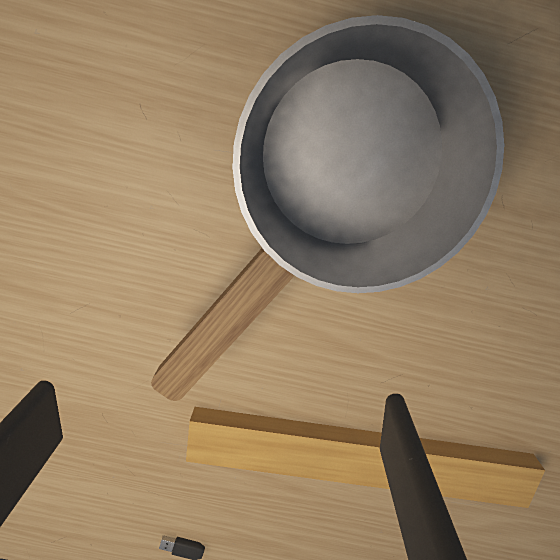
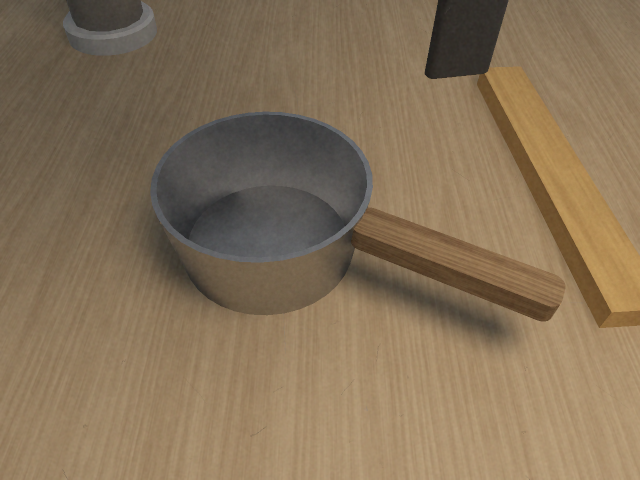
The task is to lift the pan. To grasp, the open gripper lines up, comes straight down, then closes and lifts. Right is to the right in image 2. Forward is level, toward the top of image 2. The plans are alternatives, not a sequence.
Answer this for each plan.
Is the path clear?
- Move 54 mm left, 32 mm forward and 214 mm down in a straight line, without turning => No
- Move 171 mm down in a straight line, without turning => No
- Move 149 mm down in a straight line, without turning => No
